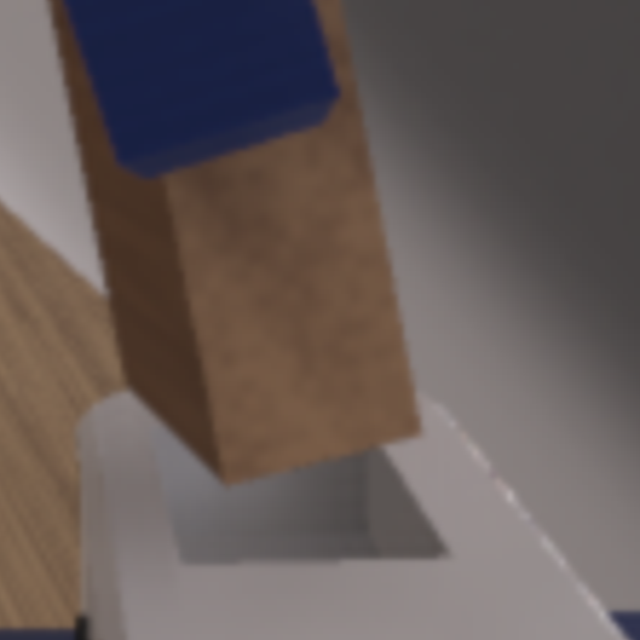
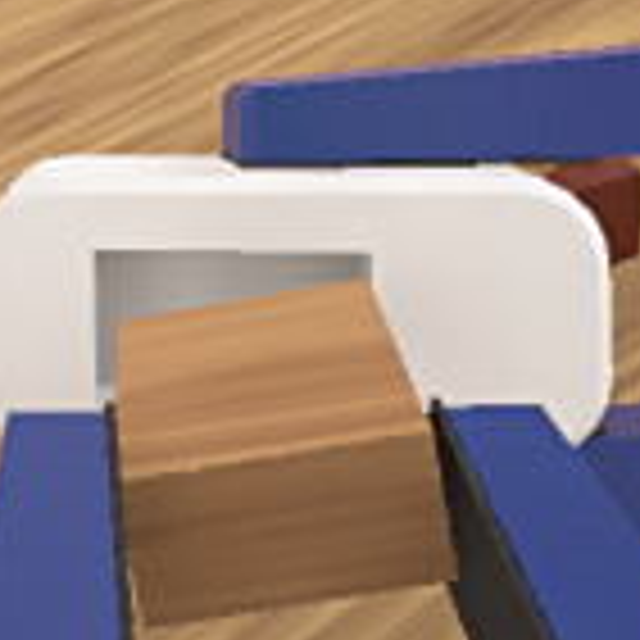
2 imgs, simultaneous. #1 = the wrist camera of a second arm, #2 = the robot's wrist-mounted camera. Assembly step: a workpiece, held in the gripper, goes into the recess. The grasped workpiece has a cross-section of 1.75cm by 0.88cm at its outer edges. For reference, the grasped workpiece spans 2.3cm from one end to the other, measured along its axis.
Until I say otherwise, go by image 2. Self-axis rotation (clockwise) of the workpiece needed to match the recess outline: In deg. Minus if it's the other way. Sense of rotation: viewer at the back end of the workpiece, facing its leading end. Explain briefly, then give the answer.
Across its leading end, its midline runs from [131, 379] to [379, 337]
Matched to the recess, that would run from [128, 357] to [381, 359]
So it's rolled about 11° counterclockwise
Answer: 11
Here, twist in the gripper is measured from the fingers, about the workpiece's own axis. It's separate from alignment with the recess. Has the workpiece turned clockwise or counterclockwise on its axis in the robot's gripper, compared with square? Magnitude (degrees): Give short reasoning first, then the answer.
Across its leading end, its midline runs from [131, 379] to [379, 337]
Square in the fingers, that would run from [128, 357] to [381, 359]
So it's rolled about 11° counterclockwise
Answer: counterclockwise, 11°
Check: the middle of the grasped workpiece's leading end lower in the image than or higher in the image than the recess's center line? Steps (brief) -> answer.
Leading end at [254, 358], recess at [232, 329]
Gap along the axis ≈ 4.0 mm
Pushed straight in, it lands at [250, 345]
Its miss has a component of 15.6 px down in the image
Scale that way ≈ 14.0 px/mm
Offset = 15.6 / 14.0 = 1.1 mm
Answer: lower
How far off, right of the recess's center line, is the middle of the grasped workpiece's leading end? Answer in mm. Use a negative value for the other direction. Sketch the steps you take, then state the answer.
Leading end at [254, 358], recess at [232, 329]
Gap along the axis ≈ 4.0 mm
Pushed straight in, it lands at [250, 345]
Its miss has a component of 18.2 px right
Scale that way ≈ 13.93 px/mm
Offset = 18.2 / 13.93 = 1.3 mm
Answer: 1.3
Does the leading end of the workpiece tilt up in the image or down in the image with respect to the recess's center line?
up
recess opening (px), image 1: [283, 484]
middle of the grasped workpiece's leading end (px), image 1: [261, 409]
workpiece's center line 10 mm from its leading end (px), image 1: [220, 199]
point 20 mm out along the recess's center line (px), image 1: [274, 60]
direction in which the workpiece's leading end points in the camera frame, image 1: [0.20, 0.98, 0.08]
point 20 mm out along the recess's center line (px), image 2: [250, 403]
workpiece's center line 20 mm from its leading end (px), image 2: [280, 500]
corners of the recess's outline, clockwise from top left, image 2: [93, 250], [371, 251], [373, 410], [94, 407]
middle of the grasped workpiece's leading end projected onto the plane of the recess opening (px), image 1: [263, 494]
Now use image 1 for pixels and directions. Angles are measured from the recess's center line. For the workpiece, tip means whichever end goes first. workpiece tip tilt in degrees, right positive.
10
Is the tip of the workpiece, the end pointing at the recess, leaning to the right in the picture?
Yes
